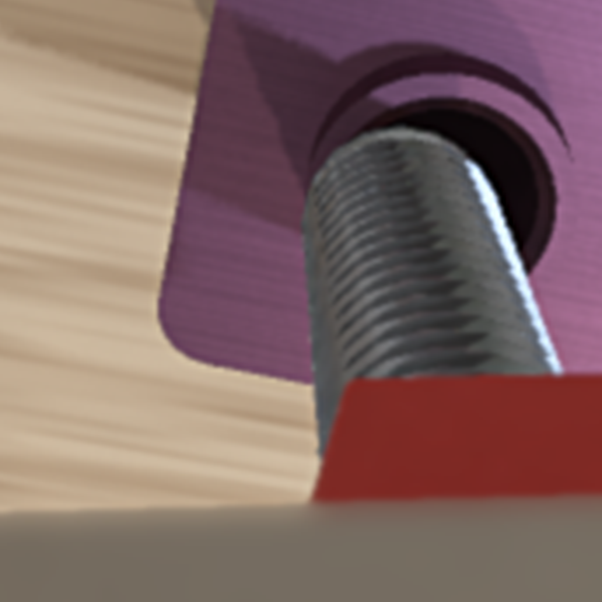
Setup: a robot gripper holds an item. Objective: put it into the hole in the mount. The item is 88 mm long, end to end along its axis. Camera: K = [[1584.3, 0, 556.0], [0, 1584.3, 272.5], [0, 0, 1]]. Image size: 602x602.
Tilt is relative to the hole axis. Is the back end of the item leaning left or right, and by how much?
Right, 5°
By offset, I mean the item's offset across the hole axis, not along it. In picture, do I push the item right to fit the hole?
Yes
